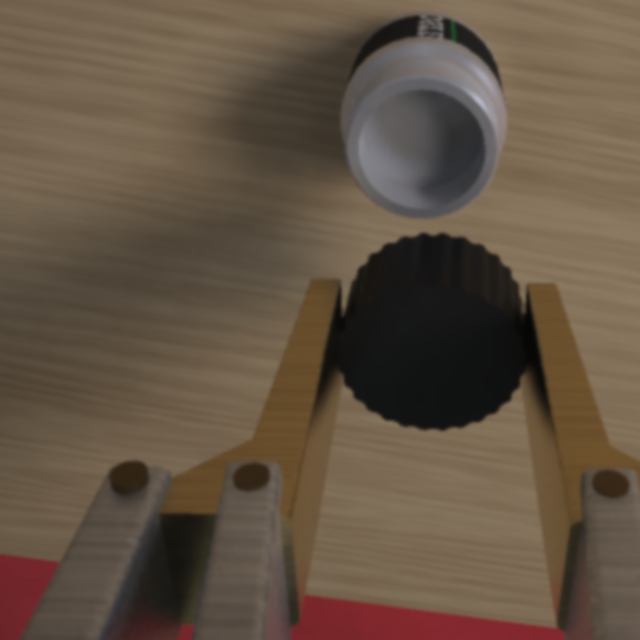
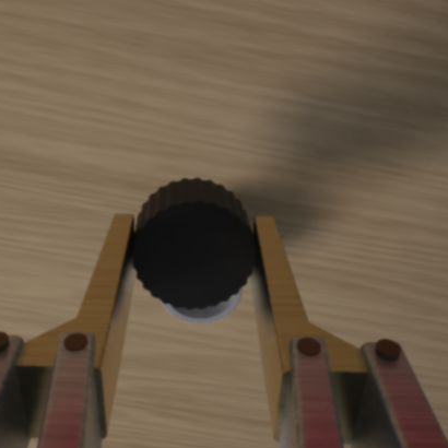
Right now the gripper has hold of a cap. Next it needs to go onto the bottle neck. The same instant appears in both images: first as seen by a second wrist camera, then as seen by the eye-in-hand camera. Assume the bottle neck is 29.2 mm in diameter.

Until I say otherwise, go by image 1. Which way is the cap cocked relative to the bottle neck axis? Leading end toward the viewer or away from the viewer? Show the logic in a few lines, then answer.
If it were straight, the cap would be seen about 33° from end-on
It's seen about 36° from end-on
Its tail end leans 36 - 33 = 3° away from the viewer, so its leading end points toward the viewer
Final answer: toward
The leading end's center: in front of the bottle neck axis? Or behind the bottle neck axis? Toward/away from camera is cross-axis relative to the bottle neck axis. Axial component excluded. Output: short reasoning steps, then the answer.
Image 1: leading end at [435, 307], bottle neck at [422, 151]
Image 2: leading end at [192, 230], bottle neck at [200, 291]
Let g be the gap along the axis, d the offset away from image 1's camera, and s the offset to the right in image 1
s ≈ 3.3 mm
In image 1 it looks 30.2 mm out along the axis: 0.38 g + 0.92 d - 0.03 s = 30.2
In image 2 it looks -18.3 mm out along the axis: 0.59 g - 0.81 d - 0.03 s = -18.3
Solving: g = 9.2 mm, d = 29.1 mm
Final answer: behind
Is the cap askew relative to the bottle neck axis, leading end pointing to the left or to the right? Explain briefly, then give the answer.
Leading end at [435, 307]
10 mm back along its center line: [432, 338]
If it were straight, that would be at [434, 336]
The difference has a component of 2.2 px to the left
At about 5.35 px/mm, that's 2.2 / 5.35 = 0.4 mm
Its tail end leans asin(0.4 / 10) = 2° that way, so its leading end points to the right
Final answer: right
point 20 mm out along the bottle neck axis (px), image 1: [419, 197]
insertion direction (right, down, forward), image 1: [0.01, -0.52, 0.85]
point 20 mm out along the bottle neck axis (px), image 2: [200, 329]
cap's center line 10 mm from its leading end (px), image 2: [193, 246]
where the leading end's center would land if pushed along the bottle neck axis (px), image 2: [192, 216]
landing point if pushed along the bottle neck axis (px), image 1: [435, 283]
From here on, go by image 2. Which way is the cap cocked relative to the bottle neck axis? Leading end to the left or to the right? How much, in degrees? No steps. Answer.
2 degrees left
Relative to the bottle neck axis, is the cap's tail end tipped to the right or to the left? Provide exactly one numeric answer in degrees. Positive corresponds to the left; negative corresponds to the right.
-2
